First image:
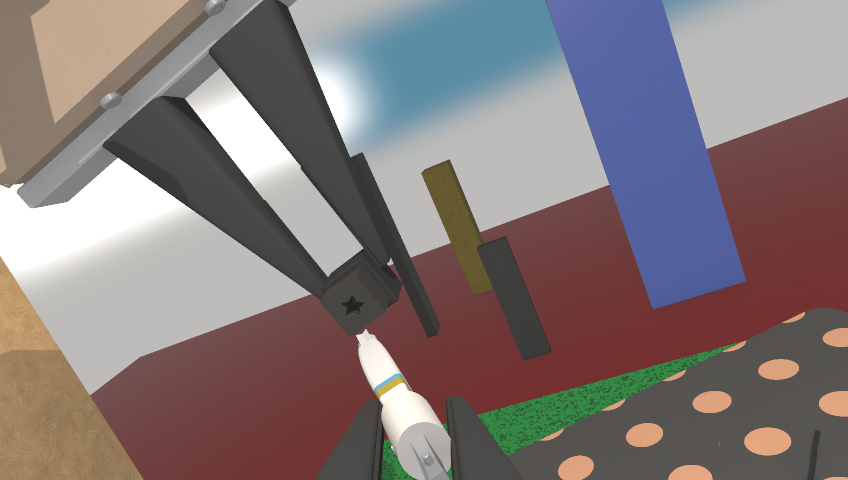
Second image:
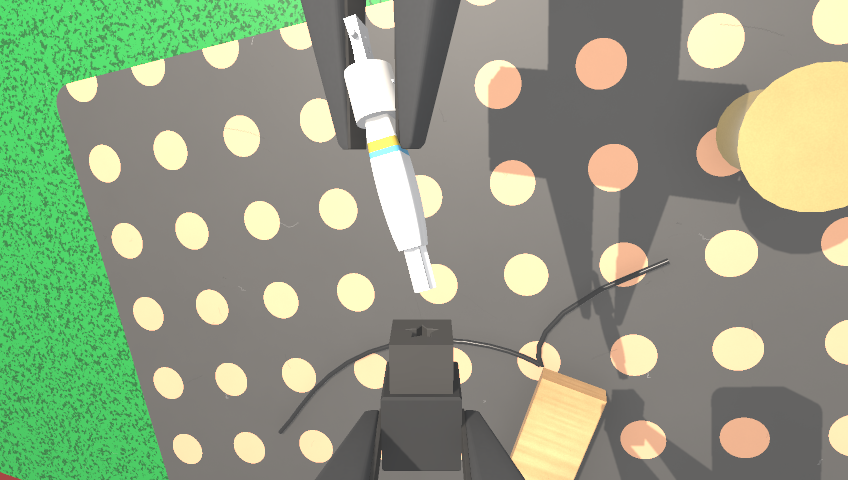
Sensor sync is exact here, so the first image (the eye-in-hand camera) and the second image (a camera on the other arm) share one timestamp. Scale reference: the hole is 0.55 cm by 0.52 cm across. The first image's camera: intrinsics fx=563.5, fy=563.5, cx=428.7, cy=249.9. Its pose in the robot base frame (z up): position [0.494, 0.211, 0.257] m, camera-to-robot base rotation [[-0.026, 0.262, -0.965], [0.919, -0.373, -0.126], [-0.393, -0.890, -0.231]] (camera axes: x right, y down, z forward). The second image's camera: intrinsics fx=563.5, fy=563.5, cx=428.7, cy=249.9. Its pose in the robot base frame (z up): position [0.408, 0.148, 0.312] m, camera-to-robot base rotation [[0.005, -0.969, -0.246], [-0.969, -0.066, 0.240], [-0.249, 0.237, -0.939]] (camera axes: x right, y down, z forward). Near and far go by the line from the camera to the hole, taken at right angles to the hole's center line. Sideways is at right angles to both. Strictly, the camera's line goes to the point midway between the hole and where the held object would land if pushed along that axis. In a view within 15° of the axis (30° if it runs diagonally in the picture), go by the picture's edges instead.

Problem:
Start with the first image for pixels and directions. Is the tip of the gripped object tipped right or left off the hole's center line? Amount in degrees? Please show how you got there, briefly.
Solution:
Tip at (364, 337)
30 mm back along its center line: (403, 409)
If it were straight, that would be at (340, 404)
The difference has a component of 60.4 px right
At about 5.55 px/mm, that's 60.4 / 5.55 = 10.9 mm
Its tail end leans asin(10.9 / 30) = 21° that way, so its tip points left
Answer: left, 21°
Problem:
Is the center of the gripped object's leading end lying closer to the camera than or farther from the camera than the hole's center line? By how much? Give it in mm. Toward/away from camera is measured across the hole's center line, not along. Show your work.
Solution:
The first image: tip at (364, 337), hole at (352, 307)
The second image: tip at (424, 290), hole at (421, 331)
Let g be the gap along the axis, d the offset away from the first image's camera, and s the offset to the right in the first image
s ≈ 5.3 mm
In the first image it looks 5.1 mm out along the axis: 0.38 g + 0.93 d - 0.05 s = 5.1
In the second image it looks 7.6 mm out along the axis: 0.92 g + 0.19 d + 0.35 s = 7.6
Solving: g = 5.5 mm, d = 3.5 mm
Answer: farther, 3.5 mm
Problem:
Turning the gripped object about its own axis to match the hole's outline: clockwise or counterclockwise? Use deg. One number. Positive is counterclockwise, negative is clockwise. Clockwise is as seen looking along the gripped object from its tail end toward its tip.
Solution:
+10
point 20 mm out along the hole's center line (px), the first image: (336, 341)
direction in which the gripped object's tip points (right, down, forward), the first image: [-0.34, -0.29, 0.90]
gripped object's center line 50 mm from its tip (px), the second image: (358, 34)
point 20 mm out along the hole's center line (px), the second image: (421, 222)
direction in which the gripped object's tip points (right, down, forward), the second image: [0.25, 0.97, -0.02]
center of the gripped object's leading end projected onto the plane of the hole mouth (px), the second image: (424, 317)
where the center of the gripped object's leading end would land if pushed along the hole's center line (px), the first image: (368, 328)
